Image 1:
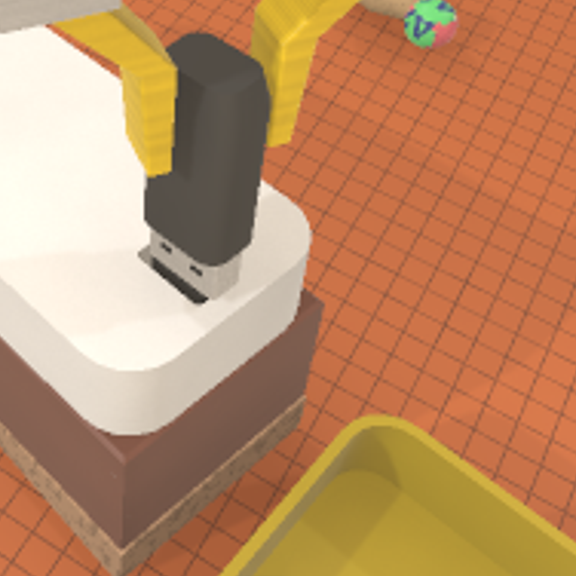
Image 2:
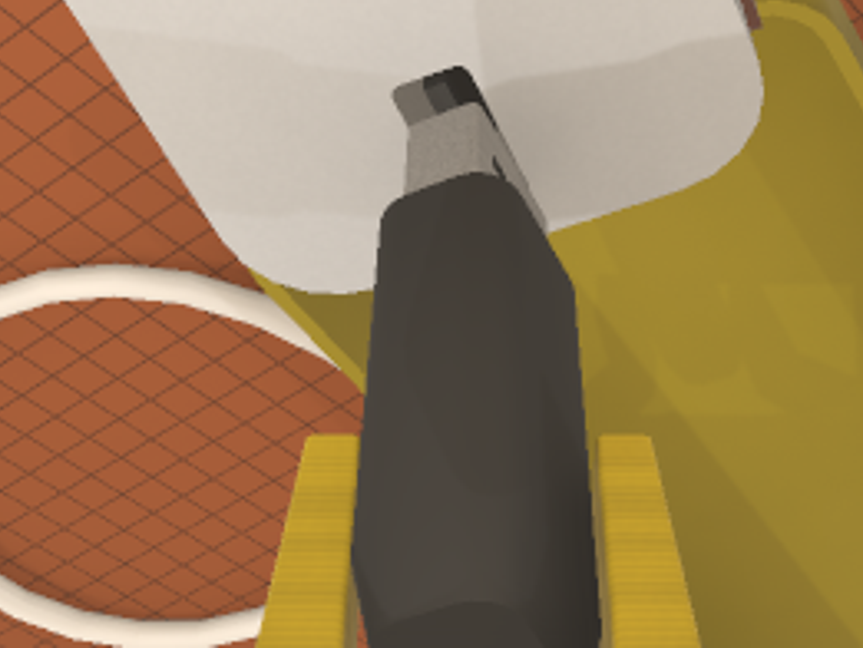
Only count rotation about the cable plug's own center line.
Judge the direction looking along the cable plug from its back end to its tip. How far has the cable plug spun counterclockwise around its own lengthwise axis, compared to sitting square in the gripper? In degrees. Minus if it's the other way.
25
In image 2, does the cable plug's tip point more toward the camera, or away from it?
Away
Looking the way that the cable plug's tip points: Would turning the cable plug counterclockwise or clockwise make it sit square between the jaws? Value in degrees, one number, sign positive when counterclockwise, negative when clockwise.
-25
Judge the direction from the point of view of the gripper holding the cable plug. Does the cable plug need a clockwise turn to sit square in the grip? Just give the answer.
Yes
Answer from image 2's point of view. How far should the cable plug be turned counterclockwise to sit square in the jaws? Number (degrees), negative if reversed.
-25
